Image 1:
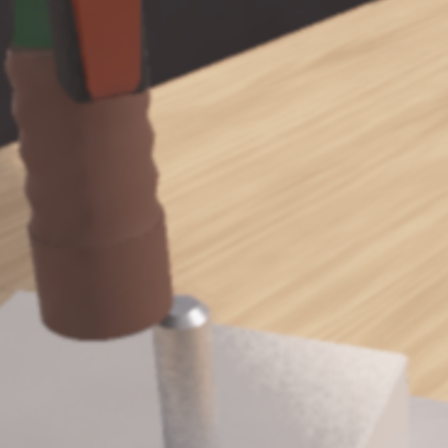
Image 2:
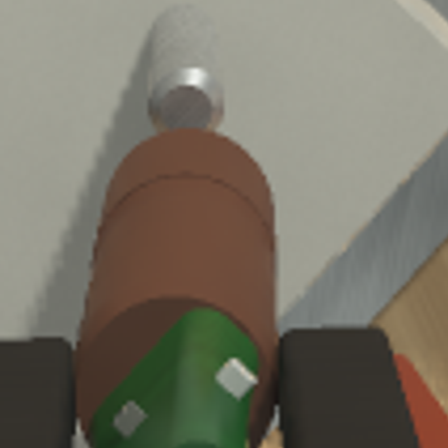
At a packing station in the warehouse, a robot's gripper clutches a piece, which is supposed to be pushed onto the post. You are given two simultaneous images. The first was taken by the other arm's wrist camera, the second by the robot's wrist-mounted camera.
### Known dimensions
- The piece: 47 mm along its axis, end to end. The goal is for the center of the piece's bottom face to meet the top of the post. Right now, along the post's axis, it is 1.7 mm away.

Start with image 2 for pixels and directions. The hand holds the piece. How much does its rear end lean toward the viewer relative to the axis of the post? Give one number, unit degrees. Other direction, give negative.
1
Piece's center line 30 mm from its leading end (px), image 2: (174, 389)
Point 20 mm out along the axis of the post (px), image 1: (164, 143)
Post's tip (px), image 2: (186, 110)
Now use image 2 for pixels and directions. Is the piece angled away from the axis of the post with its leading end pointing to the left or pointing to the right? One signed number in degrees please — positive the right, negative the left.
3
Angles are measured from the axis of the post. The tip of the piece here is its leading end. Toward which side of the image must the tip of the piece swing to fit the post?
Left
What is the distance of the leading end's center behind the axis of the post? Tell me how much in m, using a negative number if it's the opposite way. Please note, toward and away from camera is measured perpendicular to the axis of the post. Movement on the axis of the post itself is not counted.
0.0083
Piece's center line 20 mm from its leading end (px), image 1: (86, 140)
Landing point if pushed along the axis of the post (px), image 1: (109, 322)
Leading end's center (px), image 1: (107, 309)
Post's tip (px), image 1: (179, 304)
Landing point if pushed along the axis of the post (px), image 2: (188, 205)
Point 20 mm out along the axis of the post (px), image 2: (190, 200)
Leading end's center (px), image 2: (188, 213)
